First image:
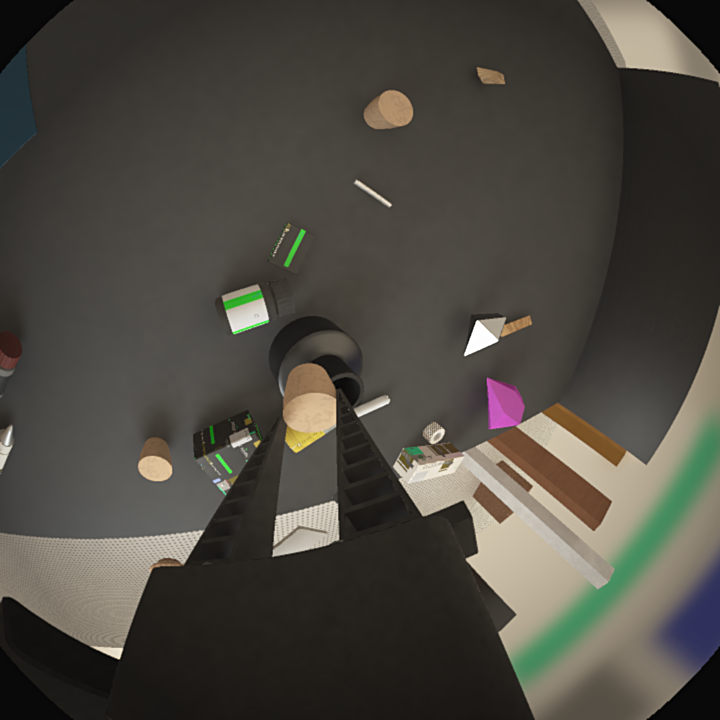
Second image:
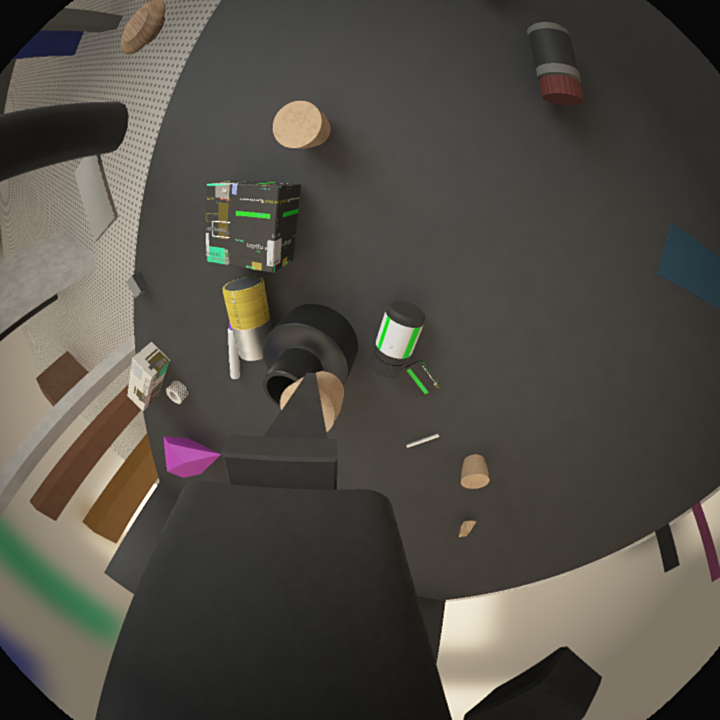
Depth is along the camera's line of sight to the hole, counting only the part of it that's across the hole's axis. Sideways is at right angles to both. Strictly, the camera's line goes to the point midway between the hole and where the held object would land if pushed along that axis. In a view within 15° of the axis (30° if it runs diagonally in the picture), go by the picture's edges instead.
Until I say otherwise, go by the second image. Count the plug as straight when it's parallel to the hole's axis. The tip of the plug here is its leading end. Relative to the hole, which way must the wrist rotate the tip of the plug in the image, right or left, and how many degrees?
Left, 10 degrees
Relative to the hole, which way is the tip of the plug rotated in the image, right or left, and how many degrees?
Right, 10 degrees
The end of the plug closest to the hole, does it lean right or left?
It leans right.
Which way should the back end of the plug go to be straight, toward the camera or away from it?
Away from the camera, by 14°.
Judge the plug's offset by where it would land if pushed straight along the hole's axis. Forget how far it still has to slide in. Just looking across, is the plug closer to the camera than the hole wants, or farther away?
closer
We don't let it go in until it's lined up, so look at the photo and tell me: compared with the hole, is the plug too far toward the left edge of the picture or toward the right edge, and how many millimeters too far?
Toward the right edge, 21.0 mm
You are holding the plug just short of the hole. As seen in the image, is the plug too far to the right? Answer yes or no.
Yes
